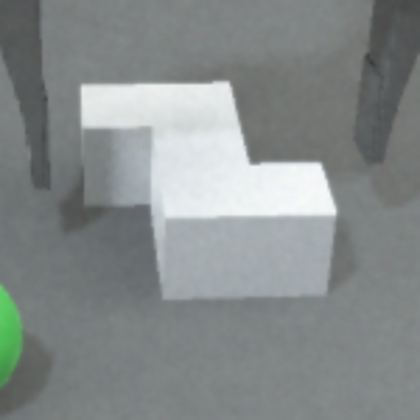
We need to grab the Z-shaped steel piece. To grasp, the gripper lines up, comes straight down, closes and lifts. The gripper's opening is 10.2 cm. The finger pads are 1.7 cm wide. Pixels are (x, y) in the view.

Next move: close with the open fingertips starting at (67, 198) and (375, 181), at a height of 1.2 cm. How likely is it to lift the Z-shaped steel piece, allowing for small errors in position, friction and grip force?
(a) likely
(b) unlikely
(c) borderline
a
